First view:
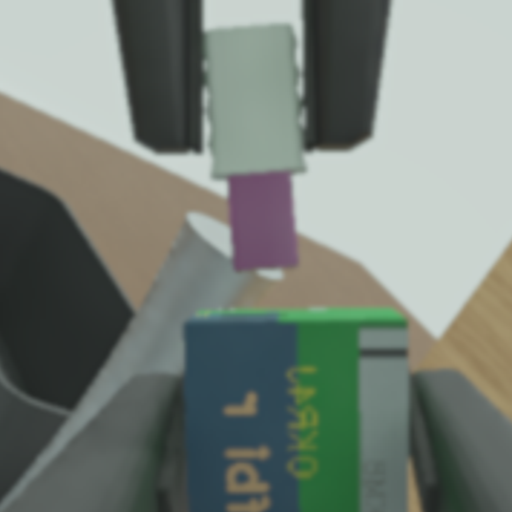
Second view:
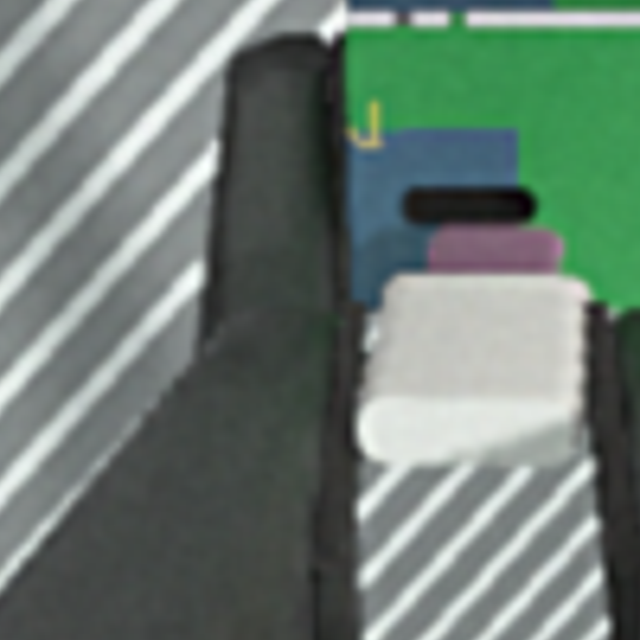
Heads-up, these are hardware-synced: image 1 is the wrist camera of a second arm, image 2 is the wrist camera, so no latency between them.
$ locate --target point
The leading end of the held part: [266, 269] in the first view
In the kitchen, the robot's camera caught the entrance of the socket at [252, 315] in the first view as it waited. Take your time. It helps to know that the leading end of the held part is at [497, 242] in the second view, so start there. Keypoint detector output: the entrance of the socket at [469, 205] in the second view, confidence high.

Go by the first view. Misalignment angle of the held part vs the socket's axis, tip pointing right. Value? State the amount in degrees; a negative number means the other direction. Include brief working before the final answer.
Tip at [266, 269]
30 mm back along its center line: [250, 58]
If it were straight, that would be at [262, 50]
The difference has a component of 12.4 px left
At about 7.26 px/mm, that's 12.4 / 7.26 = 1.7 mm
Its tail end leans asin(1.7 / 30) = 3° that way, so its tip points right
=> +3

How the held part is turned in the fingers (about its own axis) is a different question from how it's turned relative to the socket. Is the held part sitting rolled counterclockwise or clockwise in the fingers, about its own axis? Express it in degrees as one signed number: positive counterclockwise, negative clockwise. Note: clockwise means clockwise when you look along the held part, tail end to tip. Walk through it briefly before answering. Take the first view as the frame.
Across its tip, its midline runs from [235, 272] to [297, 267]
Square in the fingers, that would run from [235, 271] to [297, 267]
So it's rolled about 0°
=> 0

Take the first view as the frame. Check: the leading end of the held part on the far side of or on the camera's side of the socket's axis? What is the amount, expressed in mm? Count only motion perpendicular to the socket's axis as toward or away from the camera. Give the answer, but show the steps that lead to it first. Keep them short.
The first view: tip at [266, 269], socket at [252, 315]
The second view: tip at [497, 242], socket at [469, 205]
Let g be the gap along the axis, d the offset away from the first view's camera, and s the offset to the right in the first view
s ≈ 2.0 mm
In the first view it looks 6.3 mm out along the axis: 1.0 g + 0.07 d = 6.3
In the second view it looks 2.6 mm out along the axis: 0.45 g - 0.89 d - 0.03 s = 2.6
Solving: g = 6.3 mm, d = 0.2 mm
=> 0.2 mm to the far side

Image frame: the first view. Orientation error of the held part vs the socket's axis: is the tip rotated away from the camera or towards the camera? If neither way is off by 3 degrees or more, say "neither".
Towards

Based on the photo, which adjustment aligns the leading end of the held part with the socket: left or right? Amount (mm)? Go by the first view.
2.0 mm left

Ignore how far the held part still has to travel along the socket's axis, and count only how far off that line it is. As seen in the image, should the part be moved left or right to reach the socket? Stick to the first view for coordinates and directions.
Left
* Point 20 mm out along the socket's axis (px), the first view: [249, 168]
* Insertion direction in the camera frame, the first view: [0.01, 0.99, 0.12]
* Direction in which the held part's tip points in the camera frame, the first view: [0.08, 1.00, -0.04]
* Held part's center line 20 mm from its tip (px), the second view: [481, 344]
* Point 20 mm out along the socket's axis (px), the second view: [469, 343]
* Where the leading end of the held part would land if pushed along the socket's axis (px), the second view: [496, 202]
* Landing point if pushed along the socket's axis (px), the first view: [266, 315]

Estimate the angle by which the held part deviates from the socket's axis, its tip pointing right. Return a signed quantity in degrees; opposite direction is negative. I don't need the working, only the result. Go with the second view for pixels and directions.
+3
